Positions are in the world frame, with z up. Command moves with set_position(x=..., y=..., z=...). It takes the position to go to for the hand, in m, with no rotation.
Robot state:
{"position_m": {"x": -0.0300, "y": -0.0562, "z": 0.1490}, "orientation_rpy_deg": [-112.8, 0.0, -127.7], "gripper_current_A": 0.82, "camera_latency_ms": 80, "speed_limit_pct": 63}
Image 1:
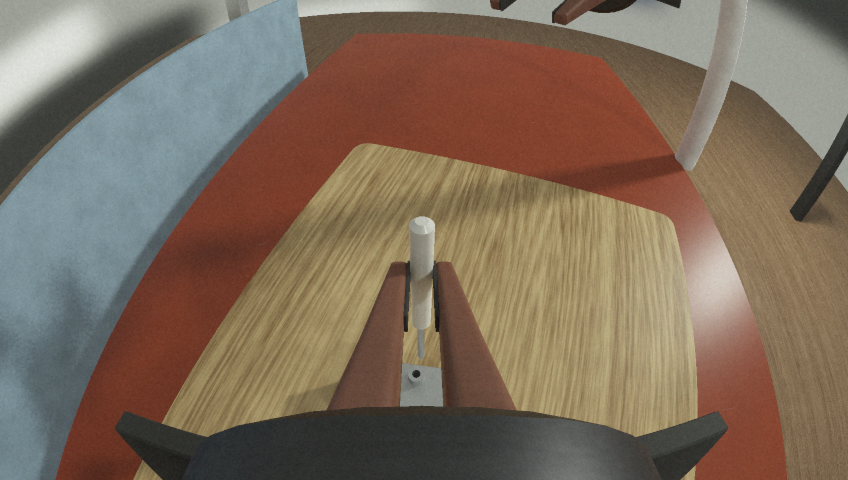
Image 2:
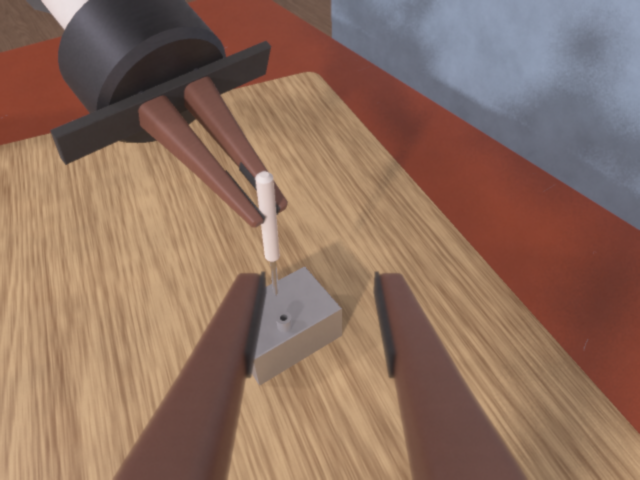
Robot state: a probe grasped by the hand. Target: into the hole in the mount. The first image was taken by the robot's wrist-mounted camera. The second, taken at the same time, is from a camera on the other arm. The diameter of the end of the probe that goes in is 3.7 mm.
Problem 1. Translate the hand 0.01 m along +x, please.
set_position(x=-0.0200, y=-0.0562, z=0.1490)
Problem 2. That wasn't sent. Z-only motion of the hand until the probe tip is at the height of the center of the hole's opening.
set_position(x=-0.0300, y=-0.0562, z=0.1225)
